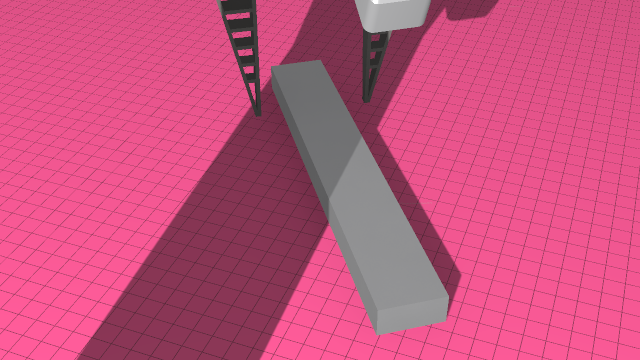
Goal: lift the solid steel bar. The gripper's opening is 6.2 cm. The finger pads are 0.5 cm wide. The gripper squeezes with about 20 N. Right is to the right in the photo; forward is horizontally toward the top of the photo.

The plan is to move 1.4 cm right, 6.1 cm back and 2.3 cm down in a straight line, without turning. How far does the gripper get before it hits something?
About 2.1 cm
